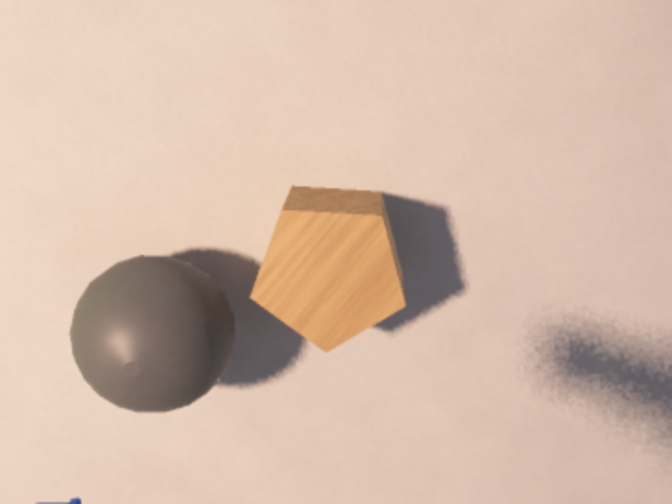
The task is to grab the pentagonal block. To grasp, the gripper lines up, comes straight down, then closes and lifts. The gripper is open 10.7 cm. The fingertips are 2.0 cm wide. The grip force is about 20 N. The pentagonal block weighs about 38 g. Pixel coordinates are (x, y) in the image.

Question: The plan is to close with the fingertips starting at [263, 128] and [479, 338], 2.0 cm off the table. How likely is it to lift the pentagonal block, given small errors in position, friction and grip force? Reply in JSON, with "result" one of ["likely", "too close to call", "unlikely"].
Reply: {"result": "too close to call"}
